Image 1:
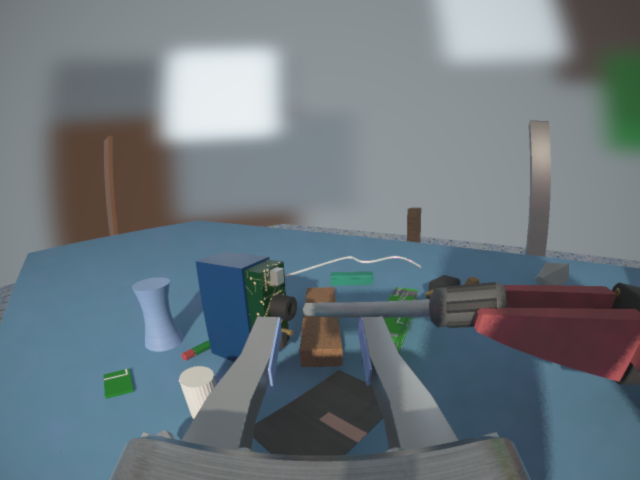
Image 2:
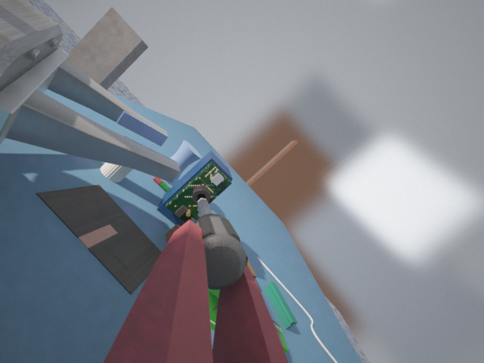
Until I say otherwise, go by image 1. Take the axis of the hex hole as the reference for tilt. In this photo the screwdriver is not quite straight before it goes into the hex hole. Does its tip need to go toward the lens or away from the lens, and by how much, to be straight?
Toward the lens, 11°
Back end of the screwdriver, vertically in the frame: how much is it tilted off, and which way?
7°, up
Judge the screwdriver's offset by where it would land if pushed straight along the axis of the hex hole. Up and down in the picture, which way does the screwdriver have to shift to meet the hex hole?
Down
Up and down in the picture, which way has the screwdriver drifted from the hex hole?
Up
